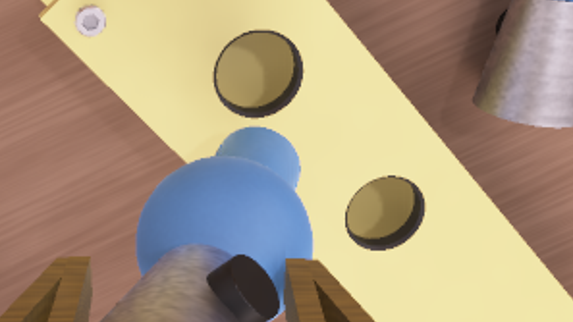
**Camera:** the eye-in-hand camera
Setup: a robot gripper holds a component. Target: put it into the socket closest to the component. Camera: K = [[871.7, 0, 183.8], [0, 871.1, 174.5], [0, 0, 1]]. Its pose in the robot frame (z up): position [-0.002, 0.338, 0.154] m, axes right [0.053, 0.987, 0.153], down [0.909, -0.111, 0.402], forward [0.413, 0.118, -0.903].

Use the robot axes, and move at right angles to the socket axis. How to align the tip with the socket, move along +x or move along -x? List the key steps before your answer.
Move right ≈ 2.2 mm, along [0.05, 1.00, 0.00]
Move toward the bottom of the picture ≈ -11.5 mm, along [1.00, -0.05, 0.00]
x: 2.2 × 0.05 + -11.5 × 1.0 = -11.4 mm
Answer: -x
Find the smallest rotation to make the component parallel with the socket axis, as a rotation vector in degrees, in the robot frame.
[-23, 0, 0]
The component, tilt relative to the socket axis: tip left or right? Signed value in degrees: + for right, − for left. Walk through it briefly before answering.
Tip at (258, 164)
30 mm back along its center line: (217, 258)
If it were straight, that would be at (311, 255)
The difference has a component of 89.4 px left
At about 7.55 px/mm, that's 89.4 / 7.55 = 11.8 mm
Its tail end leans asin(11.8 / 30) = 23° that way, so its tip points right
Answer: 23
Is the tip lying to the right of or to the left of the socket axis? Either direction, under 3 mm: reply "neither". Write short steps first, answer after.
Tip at (258, 164), socket at (258, 74)
Gap along the axis ≈ 11.0 mm
Pushed straight in, it lands at (243, 139)
Its miss has a component of 12.9 px left
Scale that way ≈ 5.79 px/mm
Offset = 12.9 / 5.79 = 2.2 mm
Answer: neither
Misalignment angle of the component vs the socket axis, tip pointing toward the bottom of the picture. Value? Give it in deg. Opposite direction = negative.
-1
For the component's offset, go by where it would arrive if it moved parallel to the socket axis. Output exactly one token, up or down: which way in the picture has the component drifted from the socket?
down
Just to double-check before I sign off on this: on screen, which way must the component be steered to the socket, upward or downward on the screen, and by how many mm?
Upward, 11.5 mm
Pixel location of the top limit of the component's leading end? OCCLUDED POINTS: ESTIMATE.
(259, 127)
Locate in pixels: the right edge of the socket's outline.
(299, 72)
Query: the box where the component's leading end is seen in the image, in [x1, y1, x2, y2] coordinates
[218, 126, 299, 201]
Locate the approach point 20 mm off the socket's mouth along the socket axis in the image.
(290, 115)
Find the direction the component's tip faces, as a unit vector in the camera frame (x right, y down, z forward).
[0.25, -0.42, 0.87]
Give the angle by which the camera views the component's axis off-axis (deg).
26
